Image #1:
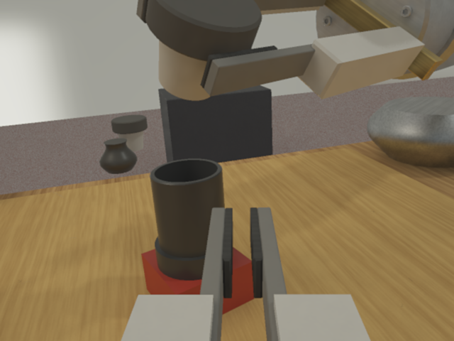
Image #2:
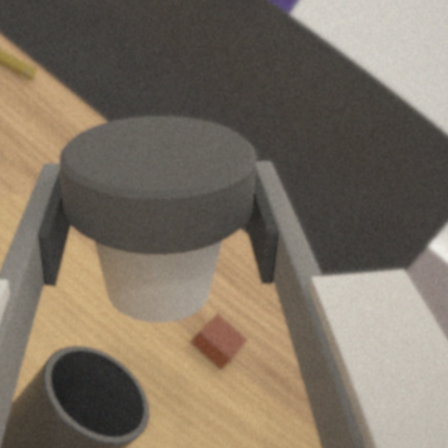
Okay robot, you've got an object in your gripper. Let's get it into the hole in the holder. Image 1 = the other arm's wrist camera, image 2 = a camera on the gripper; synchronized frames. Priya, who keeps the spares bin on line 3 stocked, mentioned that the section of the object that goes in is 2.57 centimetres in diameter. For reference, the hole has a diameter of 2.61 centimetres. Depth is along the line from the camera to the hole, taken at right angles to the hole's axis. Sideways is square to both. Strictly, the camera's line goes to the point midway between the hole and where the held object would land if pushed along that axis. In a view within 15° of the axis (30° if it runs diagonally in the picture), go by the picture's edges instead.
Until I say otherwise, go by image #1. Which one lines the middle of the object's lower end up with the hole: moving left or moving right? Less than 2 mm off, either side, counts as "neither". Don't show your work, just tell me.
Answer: Left
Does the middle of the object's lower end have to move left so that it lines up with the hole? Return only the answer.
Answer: Yes
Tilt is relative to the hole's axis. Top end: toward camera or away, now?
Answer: toward
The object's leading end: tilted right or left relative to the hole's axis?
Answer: Left
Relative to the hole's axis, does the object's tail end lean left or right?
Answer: Right
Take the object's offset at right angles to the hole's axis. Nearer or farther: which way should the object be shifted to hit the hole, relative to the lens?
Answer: Farther
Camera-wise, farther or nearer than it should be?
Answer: Nearer
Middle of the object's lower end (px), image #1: (187, 81)
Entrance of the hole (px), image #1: (186, 170)
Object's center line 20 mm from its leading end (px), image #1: (199, 33)
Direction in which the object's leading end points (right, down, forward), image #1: [-0.28, 0.65, 0.70]
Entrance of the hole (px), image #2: (98, 392)
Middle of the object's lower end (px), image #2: (158, 290)
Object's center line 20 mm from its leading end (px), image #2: (158, 207)
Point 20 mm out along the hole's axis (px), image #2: (142, 345)
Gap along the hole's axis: 36 mm
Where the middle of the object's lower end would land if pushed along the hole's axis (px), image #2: (76, 384)
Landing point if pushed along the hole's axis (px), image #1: (195, 173)
